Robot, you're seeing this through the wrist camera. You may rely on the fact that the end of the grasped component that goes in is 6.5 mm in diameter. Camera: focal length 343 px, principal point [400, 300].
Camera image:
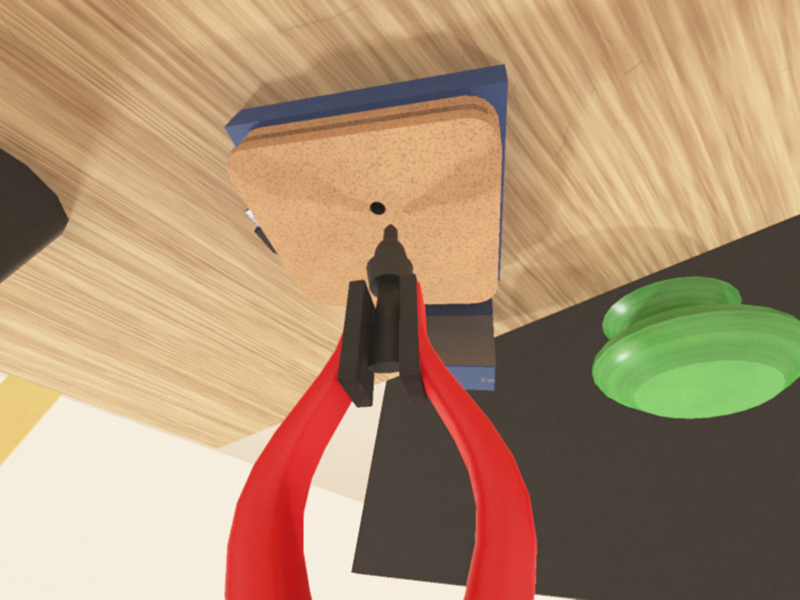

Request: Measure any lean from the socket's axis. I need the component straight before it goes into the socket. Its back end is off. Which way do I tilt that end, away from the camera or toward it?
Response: Away from the camera.

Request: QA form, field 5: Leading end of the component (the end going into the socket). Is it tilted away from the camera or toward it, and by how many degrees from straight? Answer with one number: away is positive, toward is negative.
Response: 3°

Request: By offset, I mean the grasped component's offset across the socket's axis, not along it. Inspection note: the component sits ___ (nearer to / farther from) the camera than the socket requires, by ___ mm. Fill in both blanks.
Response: Farther from, 2.5 mm

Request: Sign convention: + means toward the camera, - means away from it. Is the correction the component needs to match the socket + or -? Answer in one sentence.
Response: The correction is +.

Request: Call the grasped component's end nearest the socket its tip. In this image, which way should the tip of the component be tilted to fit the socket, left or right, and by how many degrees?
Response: Right, 7 degrees

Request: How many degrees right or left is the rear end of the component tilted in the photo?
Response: 7° right.

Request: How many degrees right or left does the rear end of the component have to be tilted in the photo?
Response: 7° left.

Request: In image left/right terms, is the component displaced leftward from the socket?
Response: No

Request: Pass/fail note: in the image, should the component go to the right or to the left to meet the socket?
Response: To the left

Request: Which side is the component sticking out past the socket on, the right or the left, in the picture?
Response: right
